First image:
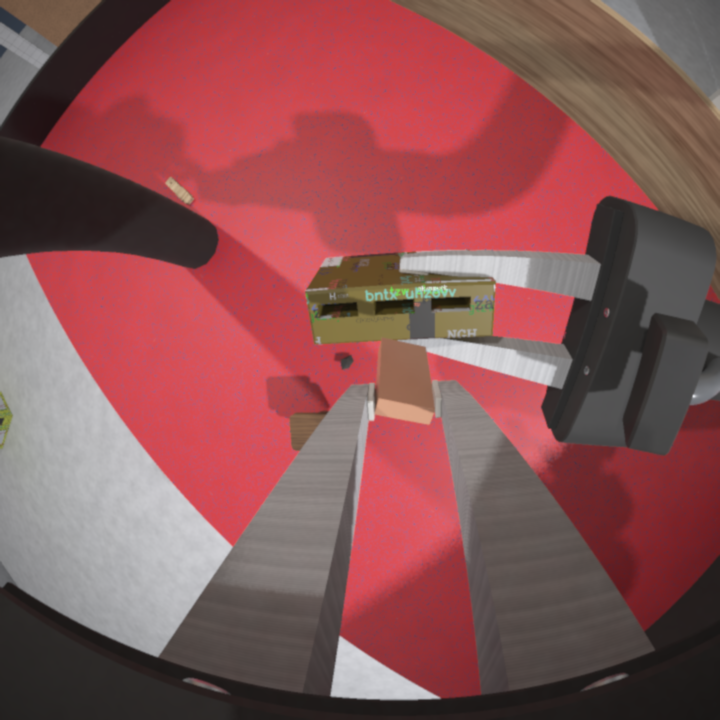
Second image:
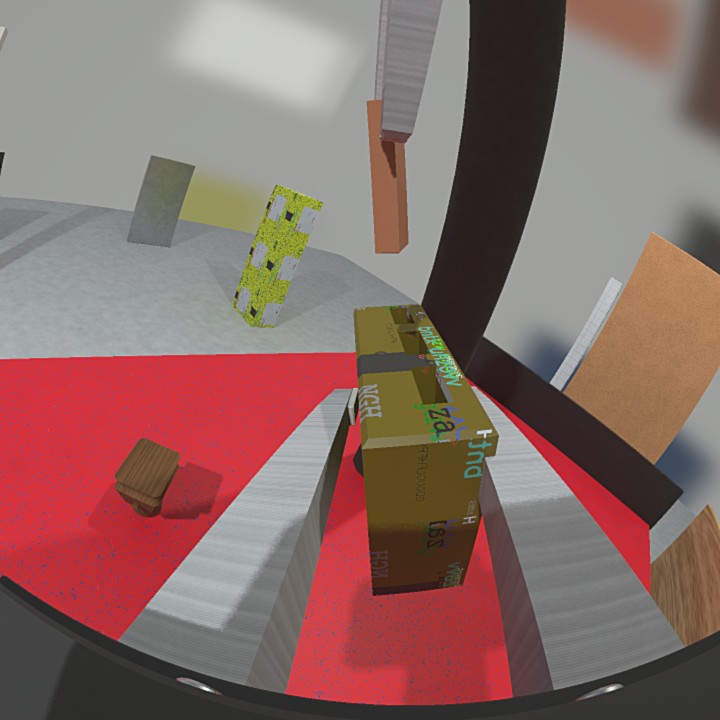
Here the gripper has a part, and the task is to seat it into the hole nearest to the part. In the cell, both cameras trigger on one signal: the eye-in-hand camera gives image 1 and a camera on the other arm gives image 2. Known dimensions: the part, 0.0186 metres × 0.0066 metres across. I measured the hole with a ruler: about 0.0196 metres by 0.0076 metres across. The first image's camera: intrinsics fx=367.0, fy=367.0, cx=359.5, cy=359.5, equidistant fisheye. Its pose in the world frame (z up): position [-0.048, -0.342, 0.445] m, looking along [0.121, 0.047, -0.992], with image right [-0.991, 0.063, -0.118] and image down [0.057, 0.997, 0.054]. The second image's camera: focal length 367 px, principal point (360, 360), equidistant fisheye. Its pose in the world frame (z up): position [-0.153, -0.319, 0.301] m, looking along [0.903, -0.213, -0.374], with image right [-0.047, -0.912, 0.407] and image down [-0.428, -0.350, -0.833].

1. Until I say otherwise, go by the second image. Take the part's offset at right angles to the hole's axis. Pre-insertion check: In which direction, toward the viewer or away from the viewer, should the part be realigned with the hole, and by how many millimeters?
Away from the viewer, 3.4 mm

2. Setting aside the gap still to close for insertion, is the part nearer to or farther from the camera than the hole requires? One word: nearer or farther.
nearer

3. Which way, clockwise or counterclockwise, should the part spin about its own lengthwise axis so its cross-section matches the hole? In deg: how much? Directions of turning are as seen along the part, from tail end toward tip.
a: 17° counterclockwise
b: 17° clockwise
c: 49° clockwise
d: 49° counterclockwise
a

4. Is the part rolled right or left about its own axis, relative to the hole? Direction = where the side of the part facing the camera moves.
left

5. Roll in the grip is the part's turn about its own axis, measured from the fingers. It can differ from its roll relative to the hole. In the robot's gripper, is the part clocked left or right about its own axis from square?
left

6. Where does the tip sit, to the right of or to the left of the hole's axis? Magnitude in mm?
5.5 mm left

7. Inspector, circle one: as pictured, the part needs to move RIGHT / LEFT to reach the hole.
Right

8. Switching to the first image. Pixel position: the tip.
(401, 348)

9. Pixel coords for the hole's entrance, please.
(394, 307)

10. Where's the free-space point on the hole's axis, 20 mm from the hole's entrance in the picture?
(394, 324)

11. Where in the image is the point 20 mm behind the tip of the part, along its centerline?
(403, 374)

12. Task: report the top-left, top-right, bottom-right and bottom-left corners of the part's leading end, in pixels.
(381, 337), (425, 346), (421, 359), (378, 350)

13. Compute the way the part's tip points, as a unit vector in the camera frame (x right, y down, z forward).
[0.08, -0.51, 0.86]

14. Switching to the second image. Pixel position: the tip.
(393, 248)

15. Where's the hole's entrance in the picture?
(413, 342)

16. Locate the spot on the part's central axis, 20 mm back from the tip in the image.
(390, 180)

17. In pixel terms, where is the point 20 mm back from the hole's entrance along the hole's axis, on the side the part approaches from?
(412, 282)

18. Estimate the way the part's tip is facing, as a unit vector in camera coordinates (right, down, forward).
[0.06, 0.90, 0.43]

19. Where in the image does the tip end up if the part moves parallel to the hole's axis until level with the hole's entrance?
(396, 346)

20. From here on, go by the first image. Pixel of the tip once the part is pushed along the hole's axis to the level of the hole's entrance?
(400, 318)
